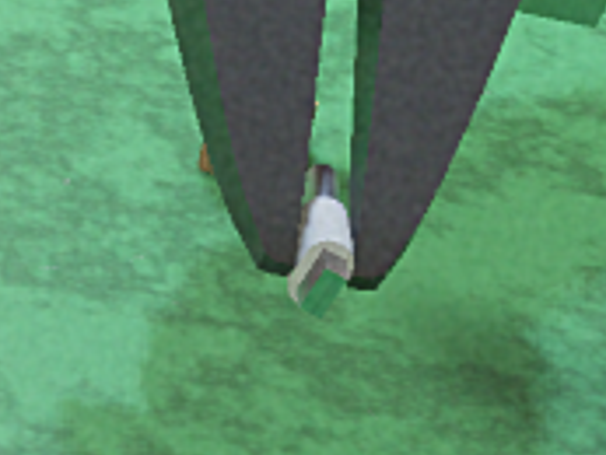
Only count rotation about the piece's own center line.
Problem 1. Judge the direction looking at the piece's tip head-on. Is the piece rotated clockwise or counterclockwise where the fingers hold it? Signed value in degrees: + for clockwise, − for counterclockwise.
18
